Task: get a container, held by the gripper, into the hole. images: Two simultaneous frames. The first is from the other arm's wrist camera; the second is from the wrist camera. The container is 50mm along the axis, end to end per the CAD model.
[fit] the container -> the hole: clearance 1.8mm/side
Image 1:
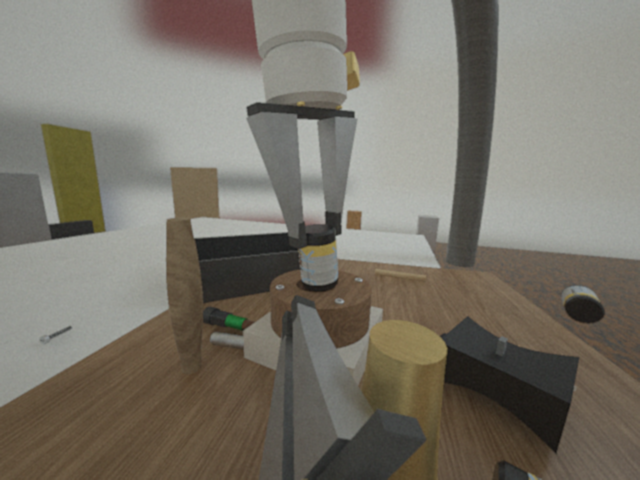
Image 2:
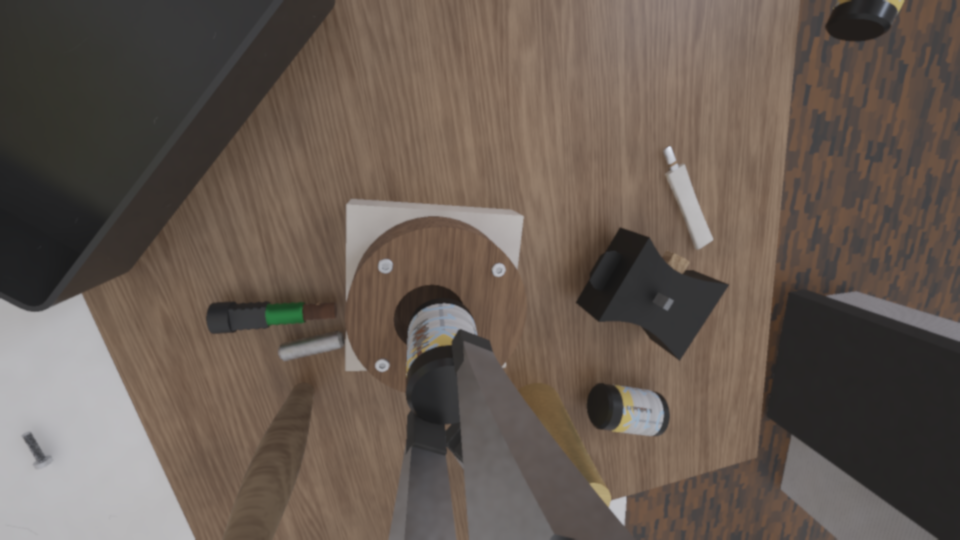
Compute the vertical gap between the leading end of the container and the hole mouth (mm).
2.1 mm
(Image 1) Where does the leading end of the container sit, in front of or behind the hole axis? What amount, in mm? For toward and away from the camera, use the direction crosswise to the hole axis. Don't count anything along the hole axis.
in front, 4.2 mm
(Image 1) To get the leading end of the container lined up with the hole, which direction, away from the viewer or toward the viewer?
away
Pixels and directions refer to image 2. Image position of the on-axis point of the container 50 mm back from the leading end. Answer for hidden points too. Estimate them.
(448, 395)
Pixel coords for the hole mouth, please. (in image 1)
(316, 284)
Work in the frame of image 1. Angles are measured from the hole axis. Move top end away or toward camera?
away
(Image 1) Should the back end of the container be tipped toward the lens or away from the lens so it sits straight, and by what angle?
Away from the lens, 6.0°
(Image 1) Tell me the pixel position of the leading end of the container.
(320, 284)
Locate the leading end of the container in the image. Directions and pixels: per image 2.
(441, 324)
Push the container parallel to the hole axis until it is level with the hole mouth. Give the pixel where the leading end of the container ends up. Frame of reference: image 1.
(320, 286)
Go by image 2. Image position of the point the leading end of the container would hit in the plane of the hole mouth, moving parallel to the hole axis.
(441, 323)
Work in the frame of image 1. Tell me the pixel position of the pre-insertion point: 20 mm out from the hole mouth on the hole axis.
(316, 262)
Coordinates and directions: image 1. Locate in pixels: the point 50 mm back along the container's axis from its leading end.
(316, 228)
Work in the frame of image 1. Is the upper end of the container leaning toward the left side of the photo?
Yes
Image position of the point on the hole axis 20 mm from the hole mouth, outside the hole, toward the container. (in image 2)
(434, 336)
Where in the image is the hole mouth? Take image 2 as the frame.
(430, 318)
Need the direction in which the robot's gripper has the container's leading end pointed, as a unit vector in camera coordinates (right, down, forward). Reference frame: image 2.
[-0.14, -0.40, 0.91]
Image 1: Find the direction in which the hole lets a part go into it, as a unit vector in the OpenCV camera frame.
[-0.03, 0.98, 0.21]
